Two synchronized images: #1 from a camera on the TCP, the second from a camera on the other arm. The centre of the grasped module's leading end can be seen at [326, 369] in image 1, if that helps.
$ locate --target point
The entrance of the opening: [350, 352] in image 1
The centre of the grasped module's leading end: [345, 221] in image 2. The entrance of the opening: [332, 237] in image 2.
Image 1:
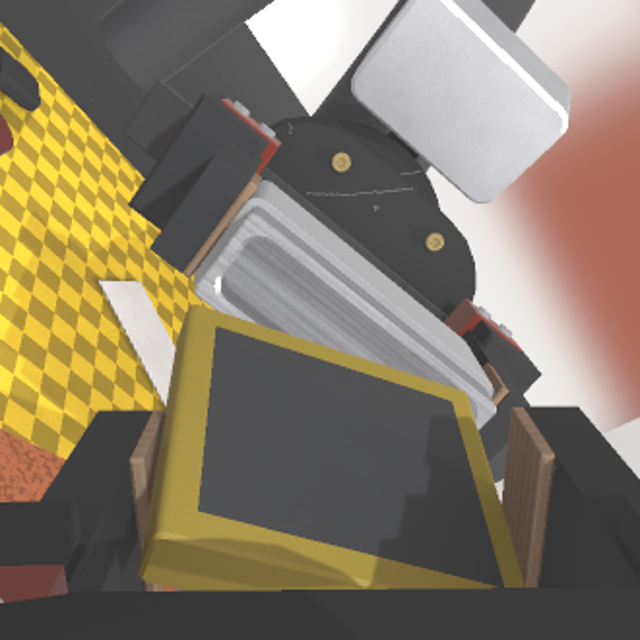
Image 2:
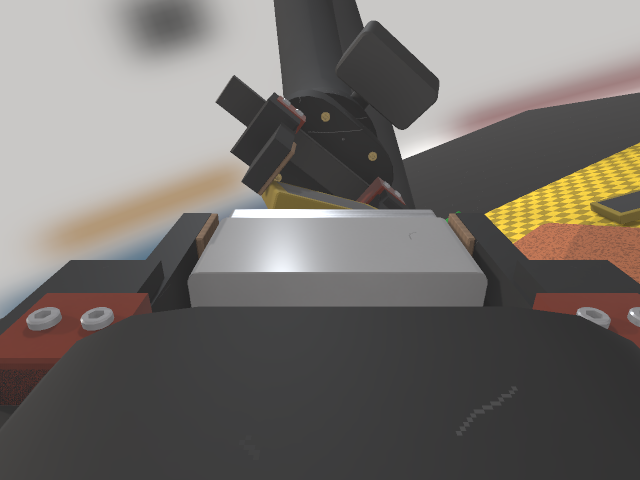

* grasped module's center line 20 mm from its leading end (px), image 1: [333, 443]
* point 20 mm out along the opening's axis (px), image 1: [356, 388]
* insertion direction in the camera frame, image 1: [0.00, -0.41, 0.91]
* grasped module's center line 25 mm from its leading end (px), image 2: [329, 210]
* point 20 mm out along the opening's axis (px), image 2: [330, 213]
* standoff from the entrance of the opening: 15.8 mm
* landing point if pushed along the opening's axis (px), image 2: [348, 241]
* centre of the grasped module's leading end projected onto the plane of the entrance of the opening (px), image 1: [325, 342]

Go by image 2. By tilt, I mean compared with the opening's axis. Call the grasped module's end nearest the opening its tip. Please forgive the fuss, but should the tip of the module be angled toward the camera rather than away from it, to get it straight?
No

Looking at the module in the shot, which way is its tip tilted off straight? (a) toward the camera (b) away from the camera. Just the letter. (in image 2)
a

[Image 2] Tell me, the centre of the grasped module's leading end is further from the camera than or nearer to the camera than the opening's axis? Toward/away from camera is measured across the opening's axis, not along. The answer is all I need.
further

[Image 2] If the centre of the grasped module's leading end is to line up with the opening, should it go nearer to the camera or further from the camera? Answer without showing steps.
nearer

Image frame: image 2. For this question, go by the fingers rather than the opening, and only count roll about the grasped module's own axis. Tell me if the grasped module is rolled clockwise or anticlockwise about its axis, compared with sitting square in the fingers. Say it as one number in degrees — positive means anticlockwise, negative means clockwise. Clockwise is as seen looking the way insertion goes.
-23

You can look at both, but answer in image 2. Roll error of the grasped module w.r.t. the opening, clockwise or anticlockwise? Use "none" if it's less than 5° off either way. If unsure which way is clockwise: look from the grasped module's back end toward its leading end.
anticlockwise

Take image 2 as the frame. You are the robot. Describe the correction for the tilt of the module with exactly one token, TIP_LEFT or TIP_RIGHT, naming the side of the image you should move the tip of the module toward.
TIP_LEFT

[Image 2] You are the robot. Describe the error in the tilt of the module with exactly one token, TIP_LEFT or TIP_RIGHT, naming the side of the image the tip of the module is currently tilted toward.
TIP_RIGHT

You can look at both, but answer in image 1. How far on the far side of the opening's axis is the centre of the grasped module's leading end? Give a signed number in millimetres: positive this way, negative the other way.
-2.7

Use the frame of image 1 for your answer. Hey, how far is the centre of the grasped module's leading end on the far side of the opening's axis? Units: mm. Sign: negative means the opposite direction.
-2.7
